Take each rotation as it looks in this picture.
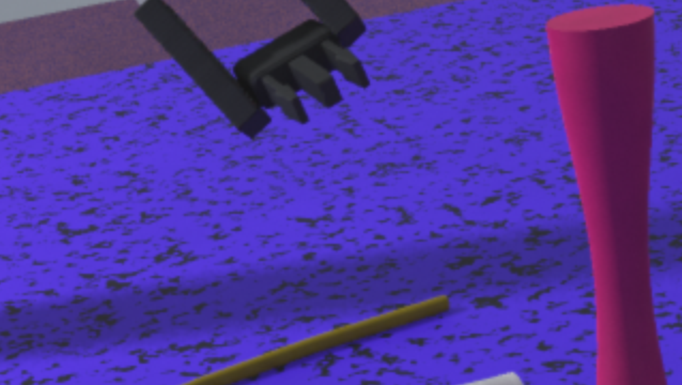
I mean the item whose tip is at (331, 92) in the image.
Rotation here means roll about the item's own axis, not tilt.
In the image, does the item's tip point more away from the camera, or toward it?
Toward
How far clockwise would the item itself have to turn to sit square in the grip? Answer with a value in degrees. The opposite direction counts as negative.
-17
